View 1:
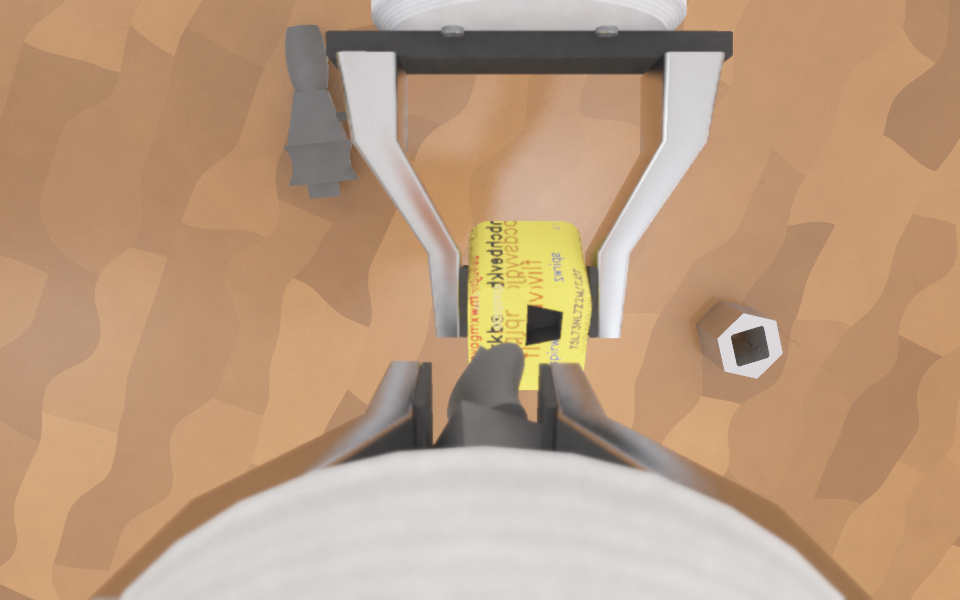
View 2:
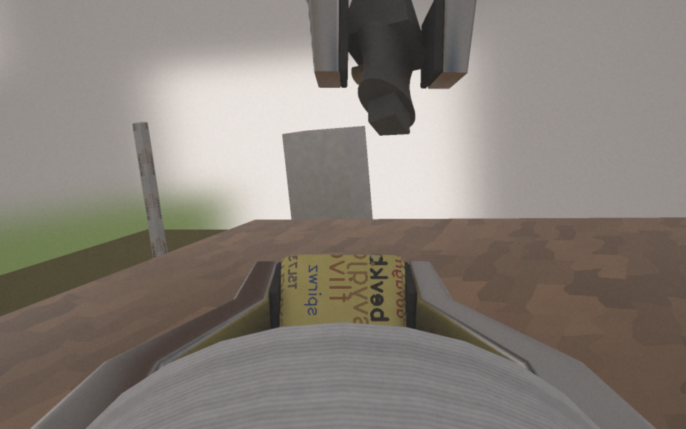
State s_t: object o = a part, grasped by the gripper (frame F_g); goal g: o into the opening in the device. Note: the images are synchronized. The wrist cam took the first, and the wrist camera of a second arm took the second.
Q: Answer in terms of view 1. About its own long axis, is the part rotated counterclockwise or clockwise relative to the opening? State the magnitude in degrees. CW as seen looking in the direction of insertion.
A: clockwise, 23 degrees
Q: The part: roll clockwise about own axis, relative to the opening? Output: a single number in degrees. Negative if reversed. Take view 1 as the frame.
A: 23
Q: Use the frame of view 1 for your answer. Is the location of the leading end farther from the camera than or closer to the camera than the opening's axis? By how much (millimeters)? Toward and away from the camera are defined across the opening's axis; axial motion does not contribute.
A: closer, 15.5 mm
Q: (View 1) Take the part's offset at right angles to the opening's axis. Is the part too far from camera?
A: No
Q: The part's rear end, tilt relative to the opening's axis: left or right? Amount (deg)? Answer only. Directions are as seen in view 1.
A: left, 1 degree
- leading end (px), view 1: [485, 368]
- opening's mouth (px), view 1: [544, 325]
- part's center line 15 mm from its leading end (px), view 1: [484, 431]
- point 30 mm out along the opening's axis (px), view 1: [553, 428]
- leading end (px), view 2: [388, 127]
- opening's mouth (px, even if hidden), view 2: [327, 265]
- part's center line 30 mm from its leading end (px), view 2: [386, 13]
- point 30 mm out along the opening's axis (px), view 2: [328, 146]
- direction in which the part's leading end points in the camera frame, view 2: [-0.01, 0.95, -0.30]
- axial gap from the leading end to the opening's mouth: 28.2 mm
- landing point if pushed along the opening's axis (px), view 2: [391, 250]
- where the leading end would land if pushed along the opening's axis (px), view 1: [484, 274]
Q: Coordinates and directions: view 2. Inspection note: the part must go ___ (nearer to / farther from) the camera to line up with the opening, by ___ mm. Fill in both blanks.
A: Farther from, 14.2 mm
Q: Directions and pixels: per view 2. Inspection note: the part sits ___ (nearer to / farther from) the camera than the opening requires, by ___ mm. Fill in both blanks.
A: Nearer to, 14.2 mm
